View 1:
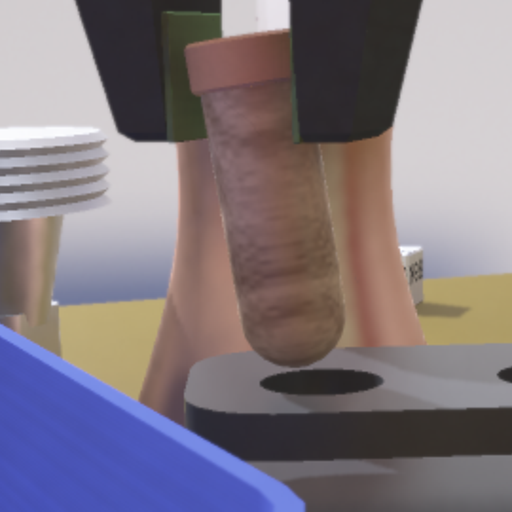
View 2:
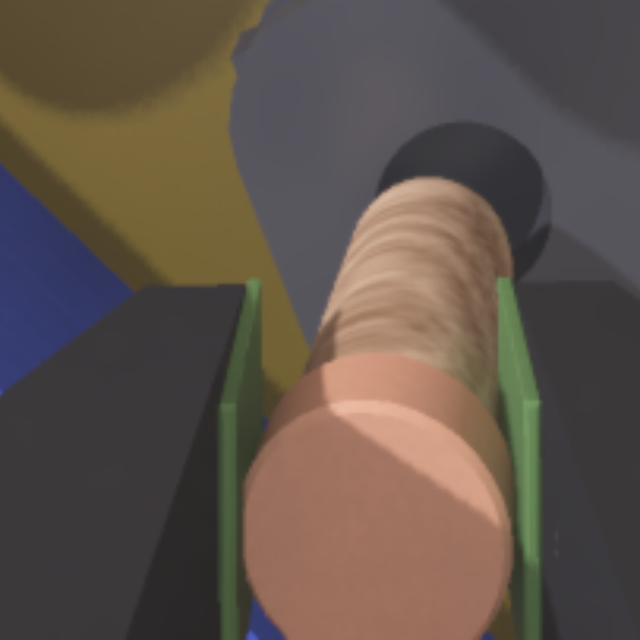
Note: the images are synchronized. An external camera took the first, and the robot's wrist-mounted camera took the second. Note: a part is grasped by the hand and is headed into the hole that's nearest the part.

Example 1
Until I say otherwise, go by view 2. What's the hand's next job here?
Swing the part's back end 8° right, pivoting on its leading end. Shift the part 3 mm right. Then slide it straight in.
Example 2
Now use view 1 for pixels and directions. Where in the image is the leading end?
(301, 365)
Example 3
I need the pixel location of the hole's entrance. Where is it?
(321, 381)
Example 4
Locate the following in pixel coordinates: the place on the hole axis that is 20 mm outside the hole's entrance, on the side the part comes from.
(318, 238)
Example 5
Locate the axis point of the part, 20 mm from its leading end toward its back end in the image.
(277, 222)
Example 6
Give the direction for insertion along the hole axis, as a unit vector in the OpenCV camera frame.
[0.01, 0.96, 0.26]
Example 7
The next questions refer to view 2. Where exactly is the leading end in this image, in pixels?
(437, 230)
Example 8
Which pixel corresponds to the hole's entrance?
(463, 211)
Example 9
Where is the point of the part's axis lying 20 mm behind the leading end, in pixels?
(415, 337)
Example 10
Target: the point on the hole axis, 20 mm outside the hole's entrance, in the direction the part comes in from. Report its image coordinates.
(480, 307)
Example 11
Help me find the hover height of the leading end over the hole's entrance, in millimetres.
2
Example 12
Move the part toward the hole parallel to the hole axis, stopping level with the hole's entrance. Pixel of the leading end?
(436, 221)
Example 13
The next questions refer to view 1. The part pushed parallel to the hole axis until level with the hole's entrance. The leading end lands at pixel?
(301, 382)
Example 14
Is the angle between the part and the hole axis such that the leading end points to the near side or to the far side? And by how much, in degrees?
2° to the near side
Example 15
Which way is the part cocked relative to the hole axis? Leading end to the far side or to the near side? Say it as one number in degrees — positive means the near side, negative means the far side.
2
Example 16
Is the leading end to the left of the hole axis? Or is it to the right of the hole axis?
Left
